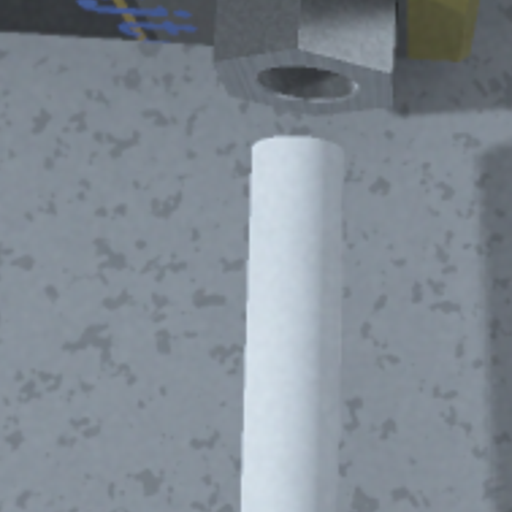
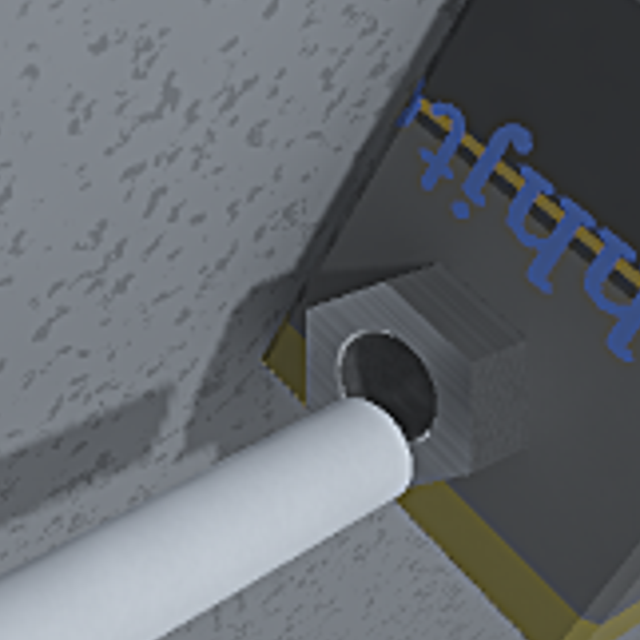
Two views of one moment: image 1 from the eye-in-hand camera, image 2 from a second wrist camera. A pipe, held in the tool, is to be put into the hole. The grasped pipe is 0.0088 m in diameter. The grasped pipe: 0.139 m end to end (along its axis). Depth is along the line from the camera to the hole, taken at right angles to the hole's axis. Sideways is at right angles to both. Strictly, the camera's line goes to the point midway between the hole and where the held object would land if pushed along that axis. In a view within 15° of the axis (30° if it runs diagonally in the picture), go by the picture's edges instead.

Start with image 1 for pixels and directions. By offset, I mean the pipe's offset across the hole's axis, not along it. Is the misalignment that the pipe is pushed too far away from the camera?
No
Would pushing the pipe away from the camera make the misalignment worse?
No
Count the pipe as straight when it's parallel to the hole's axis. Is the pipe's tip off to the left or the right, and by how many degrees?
The left, 3°
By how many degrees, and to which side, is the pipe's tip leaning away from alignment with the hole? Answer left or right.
3 degrees, left
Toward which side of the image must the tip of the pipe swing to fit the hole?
Right
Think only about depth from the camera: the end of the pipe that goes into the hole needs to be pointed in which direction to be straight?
Toward the camera
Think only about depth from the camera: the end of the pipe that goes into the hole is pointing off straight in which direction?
Away from the camera
